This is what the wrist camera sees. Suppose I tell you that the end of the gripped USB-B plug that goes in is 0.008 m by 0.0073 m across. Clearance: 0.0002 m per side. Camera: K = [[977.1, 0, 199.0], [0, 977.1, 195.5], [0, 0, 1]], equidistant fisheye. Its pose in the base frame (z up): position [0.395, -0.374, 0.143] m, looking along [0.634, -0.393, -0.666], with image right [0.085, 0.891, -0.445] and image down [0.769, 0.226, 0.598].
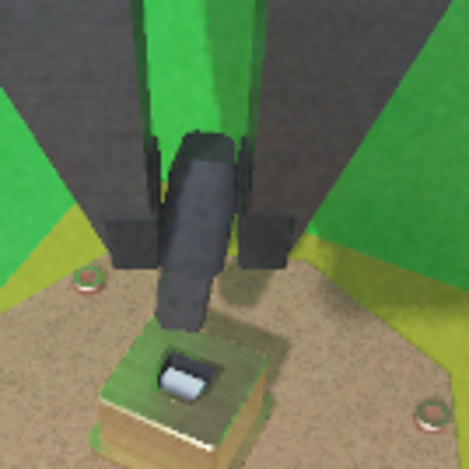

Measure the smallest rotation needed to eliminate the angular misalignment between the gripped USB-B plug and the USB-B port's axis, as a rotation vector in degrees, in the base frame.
[2, 12, 1]

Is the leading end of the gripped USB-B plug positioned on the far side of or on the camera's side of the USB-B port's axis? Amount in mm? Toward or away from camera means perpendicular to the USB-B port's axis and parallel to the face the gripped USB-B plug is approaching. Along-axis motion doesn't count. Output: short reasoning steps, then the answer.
Tip at (179, 317), USB-B port at (184, 376)
Gap along the axis ≈ 10.7 mm
Pushed straight in, it lands at (178, 358)
Its miss has a component of 17.8 px away from the camera
Scale that way ≈ 4.85 px/mm
Offset = 17.8 / 4.85 = 3.7 mm
So: Far side, 3.7 mm

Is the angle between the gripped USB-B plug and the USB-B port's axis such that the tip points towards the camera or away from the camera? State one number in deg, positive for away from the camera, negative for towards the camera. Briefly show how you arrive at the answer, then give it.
If it were straight, the gripped USB-B plug would be seen about 40° from end-on
It's seen about 51° from end-on
Its rear end leans 51 - 40 = 11° away from the camera, so its tip points towards the camera
So: -11

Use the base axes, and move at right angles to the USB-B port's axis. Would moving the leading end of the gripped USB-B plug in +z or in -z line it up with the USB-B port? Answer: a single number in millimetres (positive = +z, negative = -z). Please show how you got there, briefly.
Move right ≈ 1.0 mm, along [0.12, 0.89, -0.43]
Move away from the camera ≈ -3.7 mm, along [-0.06, -0.43, -0.90]
z: 1.0 × -0.43 + -3.7 × -0.9 = 2.9 mm
So: 2.9

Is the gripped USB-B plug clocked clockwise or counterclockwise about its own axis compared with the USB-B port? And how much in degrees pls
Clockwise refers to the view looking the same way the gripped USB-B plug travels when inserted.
Counterclockwise, 26°

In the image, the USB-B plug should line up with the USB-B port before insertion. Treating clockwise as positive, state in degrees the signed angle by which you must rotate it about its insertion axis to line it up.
+26°

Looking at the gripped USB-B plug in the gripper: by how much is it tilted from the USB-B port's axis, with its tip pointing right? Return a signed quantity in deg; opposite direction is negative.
-6

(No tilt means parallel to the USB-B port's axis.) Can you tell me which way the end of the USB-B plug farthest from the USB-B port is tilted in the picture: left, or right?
Right
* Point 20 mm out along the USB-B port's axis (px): (186, 296)
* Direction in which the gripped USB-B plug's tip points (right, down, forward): [-0.14, 0.83, 0.53]
